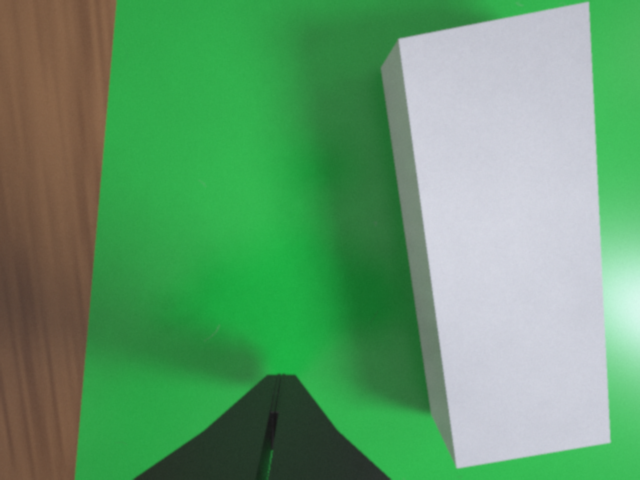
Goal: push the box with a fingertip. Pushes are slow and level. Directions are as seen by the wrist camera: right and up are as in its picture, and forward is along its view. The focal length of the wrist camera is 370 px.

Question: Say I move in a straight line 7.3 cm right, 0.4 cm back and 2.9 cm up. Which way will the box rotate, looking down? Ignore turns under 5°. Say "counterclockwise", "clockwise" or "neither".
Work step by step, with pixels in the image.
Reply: The push goes from (281, 389) to (537, 294).
In the image, it goes mostly right.
The center of mass is at (493, 251). Projected to the push's height, it's at (487, 248).
The push's line passes below the center of mass.
Pushing right, below the center of mass, turns it counterclockwise.
Answer: counterclockwise
